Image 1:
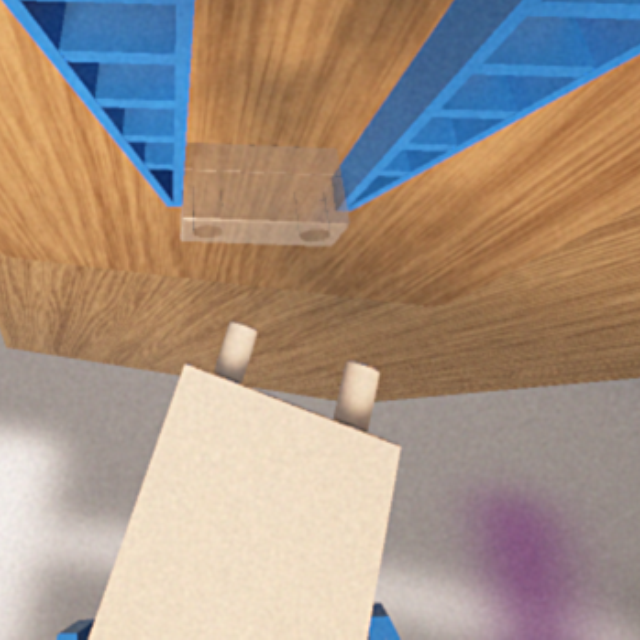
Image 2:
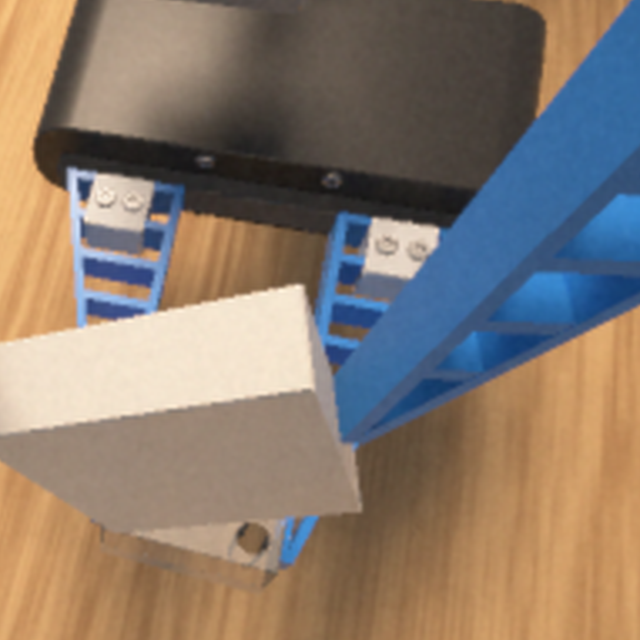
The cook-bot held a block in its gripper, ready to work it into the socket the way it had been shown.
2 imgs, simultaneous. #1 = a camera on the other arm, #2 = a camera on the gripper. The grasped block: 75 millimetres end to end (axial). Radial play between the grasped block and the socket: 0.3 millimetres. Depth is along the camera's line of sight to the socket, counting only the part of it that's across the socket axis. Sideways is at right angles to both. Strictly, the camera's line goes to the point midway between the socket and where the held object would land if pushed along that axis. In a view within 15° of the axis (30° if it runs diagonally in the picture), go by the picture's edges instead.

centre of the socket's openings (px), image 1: (261, 233)
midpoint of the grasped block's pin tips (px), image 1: (300, 344)
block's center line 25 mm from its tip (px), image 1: (271, 455)
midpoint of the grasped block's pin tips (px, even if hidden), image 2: (243, 503)
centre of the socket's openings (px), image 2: (193, 522)
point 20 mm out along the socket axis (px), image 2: (202, 496)
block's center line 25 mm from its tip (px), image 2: (214, 470)
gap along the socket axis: 28.0 mm
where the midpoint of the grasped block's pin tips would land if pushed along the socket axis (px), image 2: (224, 539)
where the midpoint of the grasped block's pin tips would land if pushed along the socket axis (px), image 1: (289, 238)
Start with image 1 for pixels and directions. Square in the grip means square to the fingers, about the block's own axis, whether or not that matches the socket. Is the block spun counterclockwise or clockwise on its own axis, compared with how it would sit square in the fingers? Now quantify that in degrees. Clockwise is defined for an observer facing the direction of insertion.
0.9° counterclockwise
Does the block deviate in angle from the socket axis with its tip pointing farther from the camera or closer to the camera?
closer
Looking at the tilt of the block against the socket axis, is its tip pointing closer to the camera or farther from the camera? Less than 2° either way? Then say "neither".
closer
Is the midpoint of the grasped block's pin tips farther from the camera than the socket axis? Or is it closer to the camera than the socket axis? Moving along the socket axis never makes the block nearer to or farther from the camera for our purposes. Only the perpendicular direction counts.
farther
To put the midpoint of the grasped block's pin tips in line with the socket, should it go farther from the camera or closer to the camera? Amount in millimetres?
4.1 mm closer
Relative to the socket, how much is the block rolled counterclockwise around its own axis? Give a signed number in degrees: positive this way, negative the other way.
15.3
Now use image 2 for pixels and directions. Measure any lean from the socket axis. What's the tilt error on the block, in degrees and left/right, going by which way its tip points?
17.3° right
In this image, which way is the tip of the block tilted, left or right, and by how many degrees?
Right, 17.3 degrees
